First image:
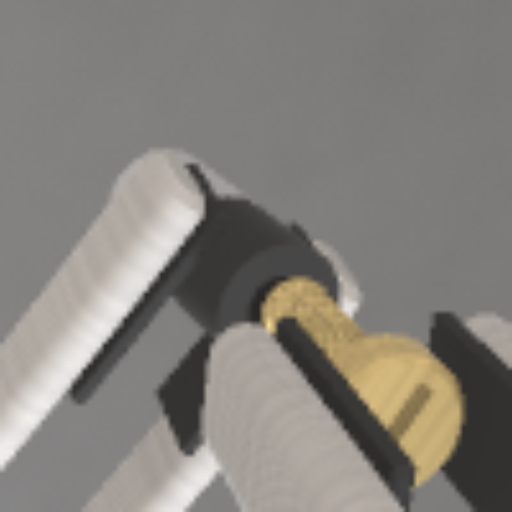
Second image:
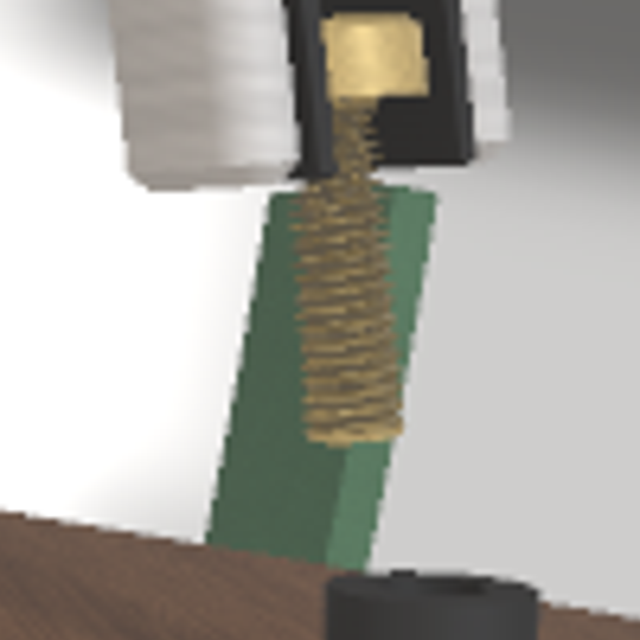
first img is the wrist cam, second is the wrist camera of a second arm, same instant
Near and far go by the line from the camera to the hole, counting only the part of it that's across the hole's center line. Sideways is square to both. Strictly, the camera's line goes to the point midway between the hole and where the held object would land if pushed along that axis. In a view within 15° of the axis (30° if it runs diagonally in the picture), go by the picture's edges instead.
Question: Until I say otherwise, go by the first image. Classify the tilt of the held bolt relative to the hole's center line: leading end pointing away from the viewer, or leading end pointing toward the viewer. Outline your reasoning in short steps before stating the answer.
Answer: Leading end at [294, 309]
30 mm back along its center line: [393, 428]
If it were straight, that would be at [428, 427]
The difference has a component of 24.1 px toward the viewer
At about 7.62 px/mm, that's 24.1 / 7.62 = 3.2 mm
Its back end leans asin(3.2 / 30) = 6° that way, so its leading end points away from the viewer
=> away

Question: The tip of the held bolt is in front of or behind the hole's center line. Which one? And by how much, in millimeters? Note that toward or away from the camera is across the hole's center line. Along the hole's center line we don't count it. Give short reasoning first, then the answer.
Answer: The first image: leading end at [294, 309], hole at [280, 309]
The second image: leading end at [355, 435], hole at [432, 586]
Let g be the gap along the axis, d the offset away from the first image's camera, and s the offset downward in the first image
s ≈ -1.1 mm
In the first image it looks 1.3 mm out along the axis: 0.58 g + 0.82 d = 1.3
In the second image it looks 11.1 mm out along the axis: 0.99 g + 0.03 d - 0.14 s = 11.1
Solving: g = 11.2 mm, d = -6.4 mm
=> in front, 6.4 mm

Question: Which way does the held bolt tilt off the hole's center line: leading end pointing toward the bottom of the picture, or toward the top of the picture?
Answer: up
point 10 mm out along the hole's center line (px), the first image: [316, 341]
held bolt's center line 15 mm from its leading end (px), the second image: [340, 235]
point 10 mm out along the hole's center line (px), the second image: [438, 454]
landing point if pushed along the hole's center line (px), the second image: [349, 584]
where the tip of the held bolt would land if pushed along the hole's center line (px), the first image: [253, 273]

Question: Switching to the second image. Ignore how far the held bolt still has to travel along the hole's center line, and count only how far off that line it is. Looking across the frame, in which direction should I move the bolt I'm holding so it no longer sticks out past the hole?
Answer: To the right.

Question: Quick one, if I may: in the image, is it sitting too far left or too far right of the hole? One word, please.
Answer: left
